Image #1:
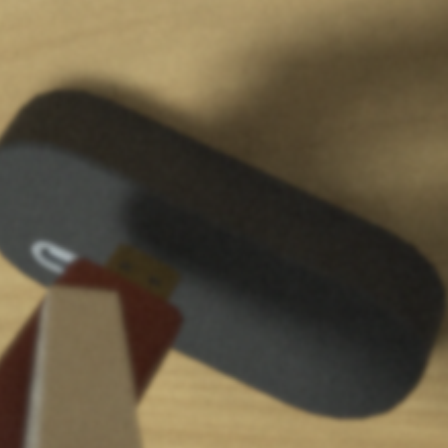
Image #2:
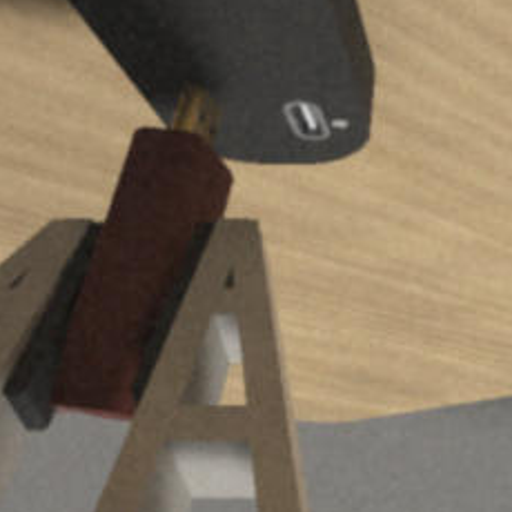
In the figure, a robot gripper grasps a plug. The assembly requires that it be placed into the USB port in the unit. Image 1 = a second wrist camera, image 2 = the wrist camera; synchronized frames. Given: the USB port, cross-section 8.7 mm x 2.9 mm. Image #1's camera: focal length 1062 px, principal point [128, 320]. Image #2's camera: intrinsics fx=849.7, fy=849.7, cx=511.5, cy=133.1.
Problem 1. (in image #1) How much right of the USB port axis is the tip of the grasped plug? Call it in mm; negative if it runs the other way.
8
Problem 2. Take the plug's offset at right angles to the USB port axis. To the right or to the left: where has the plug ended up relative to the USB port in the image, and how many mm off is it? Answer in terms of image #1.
To the right, 8 mm
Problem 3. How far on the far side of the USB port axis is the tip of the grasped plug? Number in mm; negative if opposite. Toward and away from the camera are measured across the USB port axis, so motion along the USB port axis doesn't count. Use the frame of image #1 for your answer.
-11
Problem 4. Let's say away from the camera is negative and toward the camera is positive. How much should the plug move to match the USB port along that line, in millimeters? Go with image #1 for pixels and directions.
-11 mm
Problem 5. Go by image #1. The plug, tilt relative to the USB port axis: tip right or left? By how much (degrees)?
Right, 3.8°
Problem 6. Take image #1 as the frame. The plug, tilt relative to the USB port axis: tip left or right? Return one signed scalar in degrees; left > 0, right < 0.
-3.8
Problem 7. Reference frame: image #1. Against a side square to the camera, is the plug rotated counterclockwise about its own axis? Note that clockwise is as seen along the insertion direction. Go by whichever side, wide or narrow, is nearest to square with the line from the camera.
Yes
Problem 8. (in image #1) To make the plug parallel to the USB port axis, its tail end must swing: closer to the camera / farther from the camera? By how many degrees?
Farther, 6.4°
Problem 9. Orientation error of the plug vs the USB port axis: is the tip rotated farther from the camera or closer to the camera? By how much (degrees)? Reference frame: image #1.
Farther, 6.4°
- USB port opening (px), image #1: [71, 265]
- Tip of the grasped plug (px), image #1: [149, 262]
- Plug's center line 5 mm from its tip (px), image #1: [131, 290]
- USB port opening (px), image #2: [307, 121]
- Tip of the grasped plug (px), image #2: [204, 98]
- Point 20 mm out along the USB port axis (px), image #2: [288, 269]
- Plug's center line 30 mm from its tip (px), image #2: [128, 352]
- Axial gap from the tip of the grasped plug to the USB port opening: 2 mm
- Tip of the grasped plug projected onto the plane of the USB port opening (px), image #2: [206, 85]
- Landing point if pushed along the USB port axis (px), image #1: [155, 251]
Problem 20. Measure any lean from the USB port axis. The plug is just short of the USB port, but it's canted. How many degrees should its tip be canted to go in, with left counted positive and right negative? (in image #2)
+5.4°
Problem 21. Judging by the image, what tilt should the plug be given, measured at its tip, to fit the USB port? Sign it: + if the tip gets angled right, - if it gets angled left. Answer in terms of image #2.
-5.4°
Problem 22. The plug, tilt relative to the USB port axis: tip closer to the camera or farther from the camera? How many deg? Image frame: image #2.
Closer, 5.0°
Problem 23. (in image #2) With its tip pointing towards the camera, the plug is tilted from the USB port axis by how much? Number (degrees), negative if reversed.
5.0
